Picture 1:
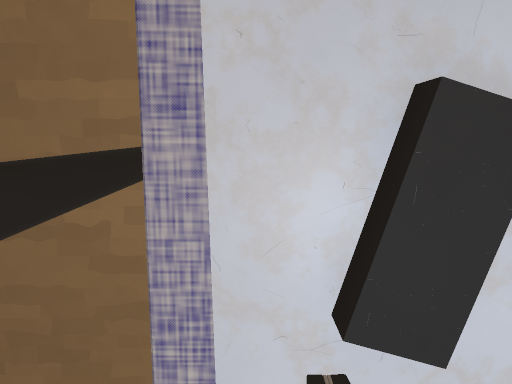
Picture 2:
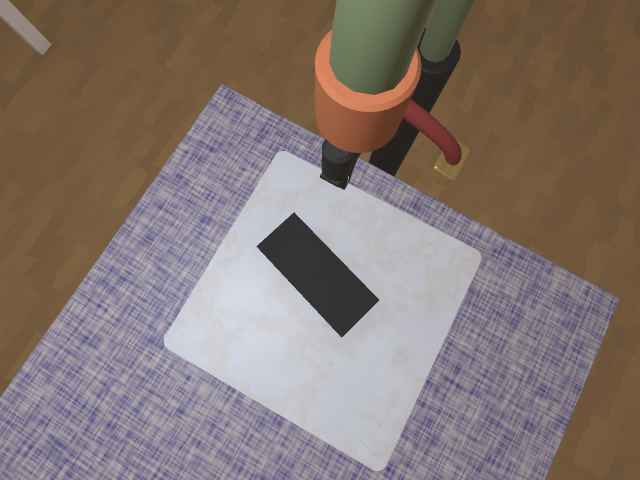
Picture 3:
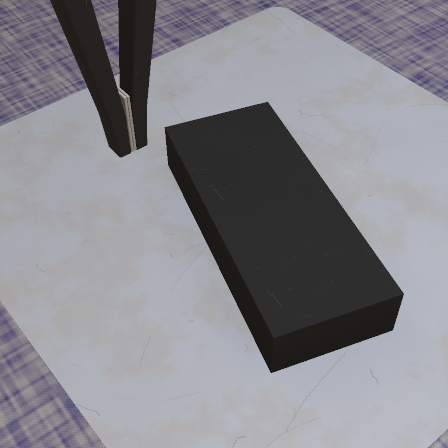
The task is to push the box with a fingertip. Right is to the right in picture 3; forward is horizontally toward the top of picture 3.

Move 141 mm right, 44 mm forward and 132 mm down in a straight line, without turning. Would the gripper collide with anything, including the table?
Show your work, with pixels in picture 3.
Path of the gripper's tip: (128, 145) to (398, 266)
Height above the table: 143 mm to 11 mm
After 165 mm, a finger hits the box at (370, 256).
Answer: Yes
